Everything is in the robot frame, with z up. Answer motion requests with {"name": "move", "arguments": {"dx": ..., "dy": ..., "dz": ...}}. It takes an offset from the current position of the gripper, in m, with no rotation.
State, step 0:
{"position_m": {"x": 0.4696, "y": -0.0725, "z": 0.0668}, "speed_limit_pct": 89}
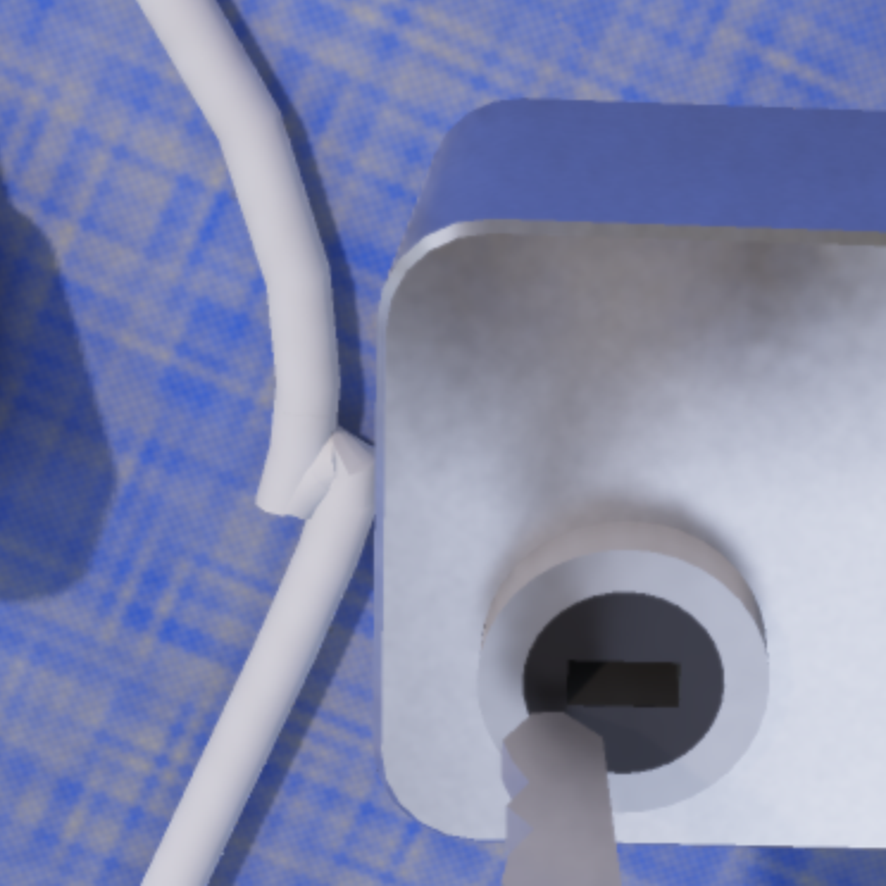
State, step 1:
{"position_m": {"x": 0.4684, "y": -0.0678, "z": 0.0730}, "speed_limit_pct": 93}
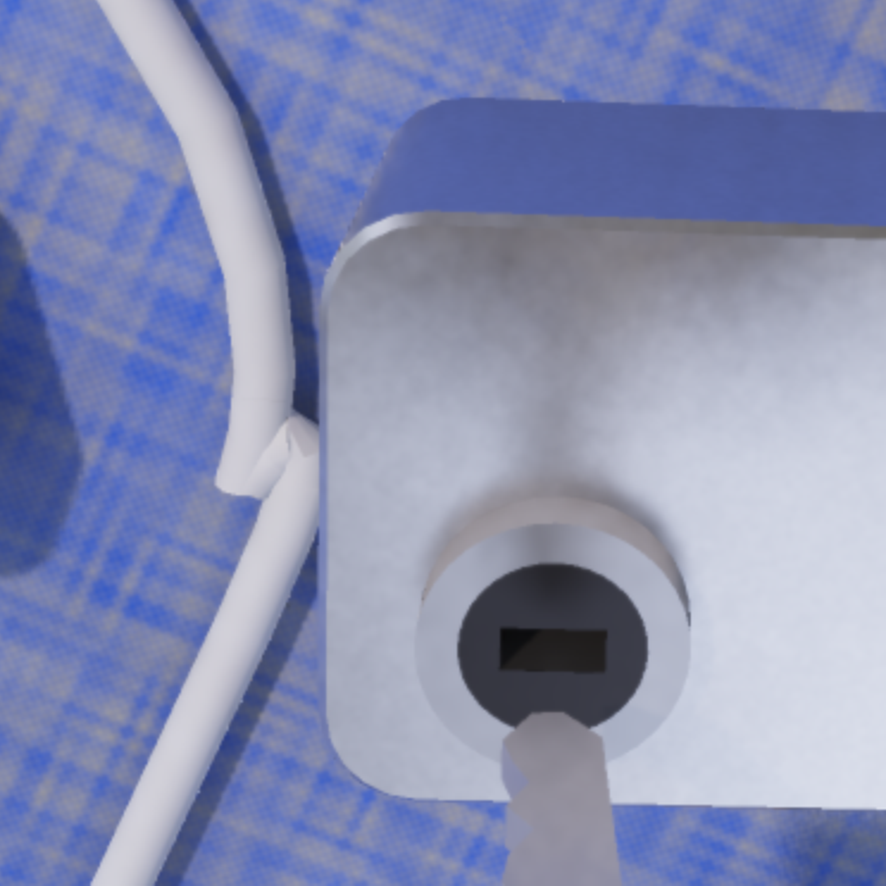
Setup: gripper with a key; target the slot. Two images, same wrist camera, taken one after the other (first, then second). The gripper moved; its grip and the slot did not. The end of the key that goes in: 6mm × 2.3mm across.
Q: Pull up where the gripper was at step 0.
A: {"x": 0.4696, "y": -0.0725, "z": 0.0668}

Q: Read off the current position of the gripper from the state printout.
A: {"x": 0.4684, "y": -0.0678, "z": 0.0730}

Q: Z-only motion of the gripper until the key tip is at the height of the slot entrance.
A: {"name": "move", "arguments": {"dx": 0.0000, "dy": 0.0000, "dz": -0.0080}}

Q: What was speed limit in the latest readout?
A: 93%
